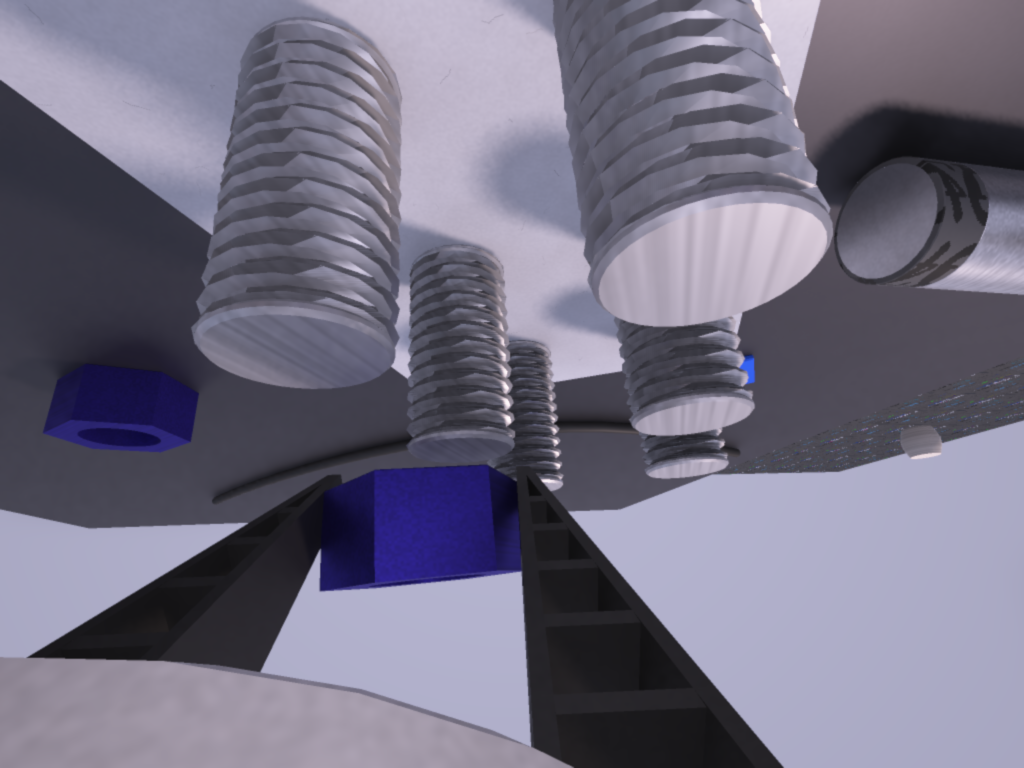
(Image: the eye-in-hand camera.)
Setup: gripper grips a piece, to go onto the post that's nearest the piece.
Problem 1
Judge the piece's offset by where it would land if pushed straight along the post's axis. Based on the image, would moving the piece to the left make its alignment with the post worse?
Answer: Yes
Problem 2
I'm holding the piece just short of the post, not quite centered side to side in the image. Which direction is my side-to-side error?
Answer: Leftward.
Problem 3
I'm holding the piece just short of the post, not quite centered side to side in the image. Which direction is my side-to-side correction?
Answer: Rightward.
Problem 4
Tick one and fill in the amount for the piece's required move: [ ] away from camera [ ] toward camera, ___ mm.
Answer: Toward camera, 9.9 mm
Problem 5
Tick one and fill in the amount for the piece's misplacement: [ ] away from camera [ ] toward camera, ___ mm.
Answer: Away from camera, 9.9 mm
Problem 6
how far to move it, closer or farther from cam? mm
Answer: closer, 9.9 mm
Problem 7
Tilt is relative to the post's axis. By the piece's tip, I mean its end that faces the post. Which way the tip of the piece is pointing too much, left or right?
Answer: It points too much to the left.
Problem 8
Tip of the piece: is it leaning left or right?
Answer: Left.
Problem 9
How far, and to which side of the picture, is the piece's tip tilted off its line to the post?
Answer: 2° to the left
